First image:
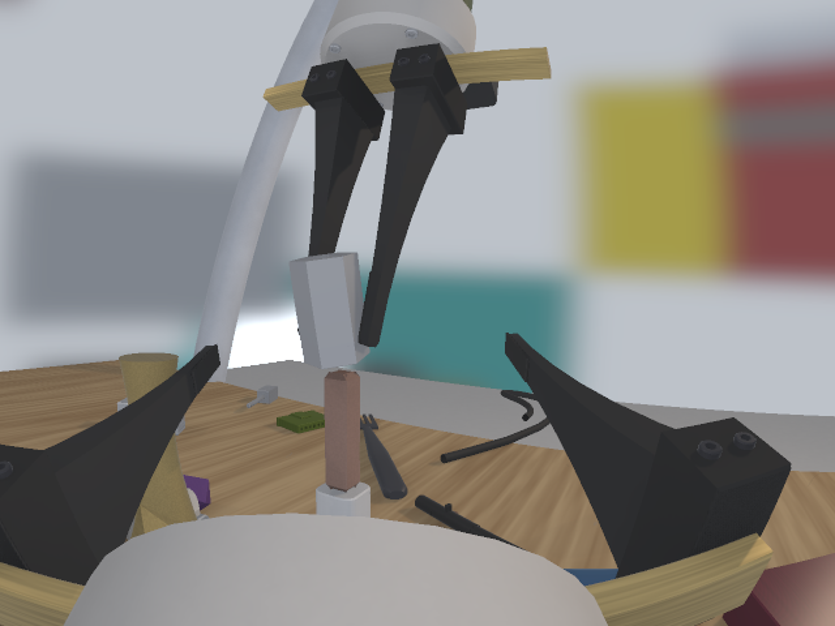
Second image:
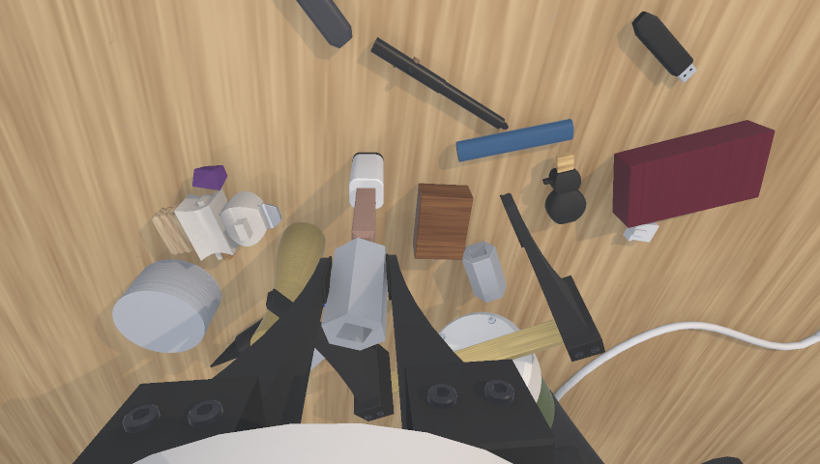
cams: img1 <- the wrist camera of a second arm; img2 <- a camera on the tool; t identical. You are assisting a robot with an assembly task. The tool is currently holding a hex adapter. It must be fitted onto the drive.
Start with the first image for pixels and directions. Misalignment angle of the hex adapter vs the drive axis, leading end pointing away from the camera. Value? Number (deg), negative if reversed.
9

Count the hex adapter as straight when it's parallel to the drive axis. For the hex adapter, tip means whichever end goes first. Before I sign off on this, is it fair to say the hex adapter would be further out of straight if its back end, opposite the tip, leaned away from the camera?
No
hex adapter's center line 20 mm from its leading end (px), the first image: (329, 301)

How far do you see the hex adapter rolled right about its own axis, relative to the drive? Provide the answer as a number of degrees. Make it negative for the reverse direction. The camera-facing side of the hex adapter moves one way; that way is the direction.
-22

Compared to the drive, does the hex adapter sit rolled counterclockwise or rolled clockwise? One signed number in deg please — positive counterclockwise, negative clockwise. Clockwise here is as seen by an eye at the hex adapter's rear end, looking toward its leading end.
-22
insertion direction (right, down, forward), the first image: [-0.03, 1.00, 0.05]
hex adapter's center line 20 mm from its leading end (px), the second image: (358, 297)
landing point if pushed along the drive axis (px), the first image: (337, 373)

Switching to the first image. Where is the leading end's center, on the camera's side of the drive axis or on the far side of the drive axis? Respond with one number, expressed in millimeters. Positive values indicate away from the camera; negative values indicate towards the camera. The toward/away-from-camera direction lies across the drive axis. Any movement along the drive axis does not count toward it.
-2

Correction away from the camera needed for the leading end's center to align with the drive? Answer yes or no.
yes
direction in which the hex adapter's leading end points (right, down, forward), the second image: [-0.01, -0.69, 0.72]
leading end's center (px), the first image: (337, 358)
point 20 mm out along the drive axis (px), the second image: (361, 273)
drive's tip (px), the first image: (342, 371)
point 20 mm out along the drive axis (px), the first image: (343, 314)

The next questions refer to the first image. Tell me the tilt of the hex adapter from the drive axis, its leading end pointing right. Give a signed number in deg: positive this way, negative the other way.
9

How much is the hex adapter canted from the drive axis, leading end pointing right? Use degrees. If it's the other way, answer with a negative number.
9
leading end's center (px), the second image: (362, 257)
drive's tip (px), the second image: (363, 243)
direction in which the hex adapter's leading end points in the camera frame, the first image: [0.10, 0.97, 0.22]
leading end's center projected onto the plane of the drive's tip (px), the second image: (362, 249)
